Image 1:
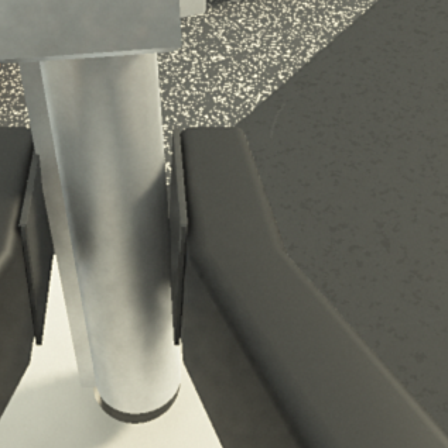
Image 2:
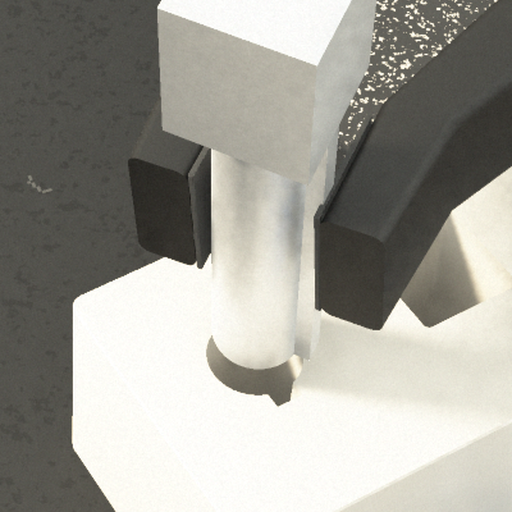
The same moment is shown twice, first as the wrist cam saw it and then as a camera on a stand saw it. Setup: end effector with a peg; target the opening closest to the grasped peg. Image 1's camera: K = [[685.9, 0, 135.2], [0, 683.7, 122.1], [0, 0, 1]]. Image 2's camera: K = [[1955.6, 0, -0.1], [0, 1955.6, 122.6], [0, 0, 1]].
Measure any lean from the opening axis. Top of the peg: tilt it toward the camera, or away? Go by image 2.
Away
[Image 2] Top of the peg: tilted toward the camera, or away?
Toward
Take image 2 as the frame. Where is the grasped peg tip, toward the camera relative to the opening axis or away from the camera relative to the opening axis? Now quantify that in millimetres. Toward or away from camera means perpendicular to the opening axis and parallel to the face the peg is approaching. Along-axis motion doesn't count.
2 mm away
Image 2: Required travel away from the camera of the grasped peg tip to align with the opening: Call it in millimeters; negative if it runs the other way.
-2
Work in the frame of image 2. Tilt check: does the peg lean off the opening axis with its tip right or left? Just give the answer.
right
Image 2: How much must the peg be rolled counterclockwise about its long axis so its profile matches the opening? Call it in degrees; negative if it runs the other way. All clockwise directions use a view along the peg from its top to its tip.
-33
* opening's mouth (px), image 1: (136, 380)
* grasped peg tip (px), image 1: (138, 375)
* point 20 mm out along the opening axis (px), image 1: (128, 317)
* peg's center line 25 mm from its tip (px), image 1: (124, 267)
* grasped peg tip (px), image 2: (257, 327)
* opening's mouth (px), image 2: (254, 355)
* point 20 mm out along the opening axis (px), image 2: (263, 278)
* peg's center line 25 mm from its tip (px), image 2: (260, 251)
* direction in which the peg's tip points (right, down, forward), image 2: [0.09, 0.54, 0.83]
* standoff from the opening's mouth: 5 mm
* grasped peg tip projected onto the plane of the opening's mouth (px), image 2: (255, 346)
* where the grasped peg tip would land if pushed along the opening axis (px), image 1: (139, 389)
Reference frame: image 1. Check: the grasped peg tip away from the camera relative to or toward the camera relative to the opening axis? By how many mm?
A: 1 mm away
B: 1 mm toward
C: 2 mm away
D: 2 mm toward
D
